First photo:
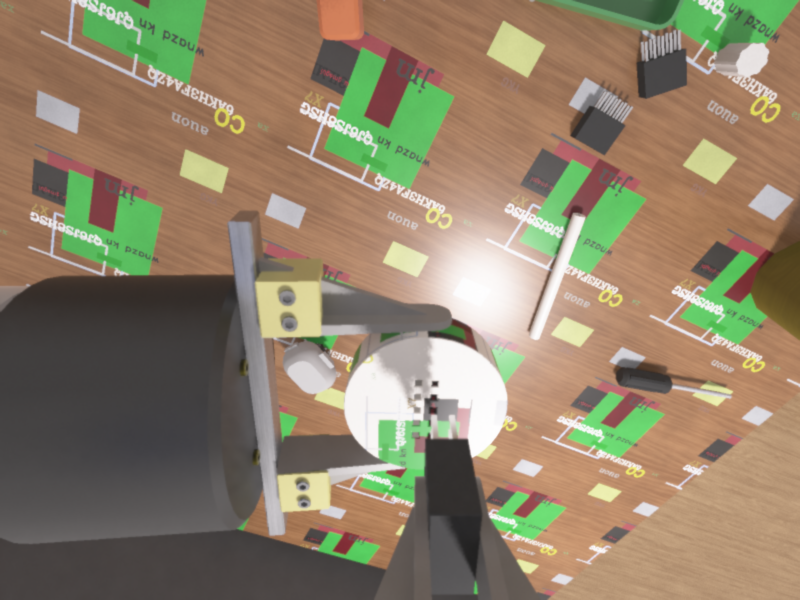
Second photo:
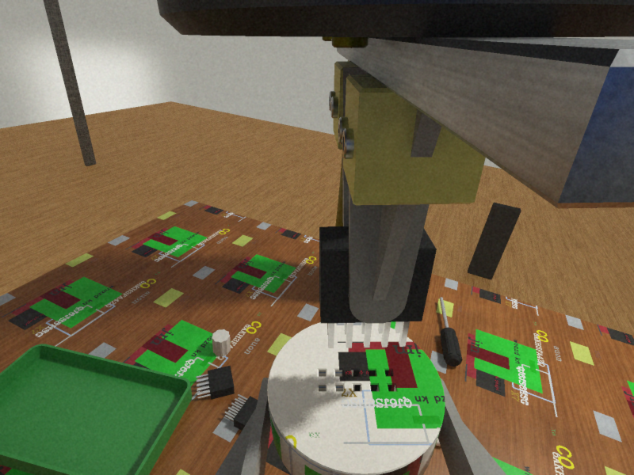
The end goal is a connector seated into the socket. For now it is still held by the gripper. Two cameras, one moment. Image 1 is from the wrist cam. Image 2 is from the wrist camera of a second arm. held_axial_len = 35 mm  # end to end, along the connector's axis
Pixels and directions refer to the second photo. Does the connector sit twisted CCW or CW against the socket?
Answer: It sits twisted 2° CCW.
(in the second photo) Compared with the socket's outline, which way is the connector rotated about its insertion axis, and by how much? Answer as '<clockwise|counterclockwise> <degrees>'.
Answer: counterclockwise 2
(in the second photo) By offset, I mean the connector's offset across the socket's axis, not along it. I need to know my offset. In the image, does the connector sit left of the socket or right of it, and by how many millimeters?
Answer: Right of it, 1.5 mm
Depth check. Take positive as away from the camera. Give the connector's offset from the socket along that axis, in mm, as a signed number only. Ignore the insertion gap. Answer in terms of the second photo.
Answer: +4.8
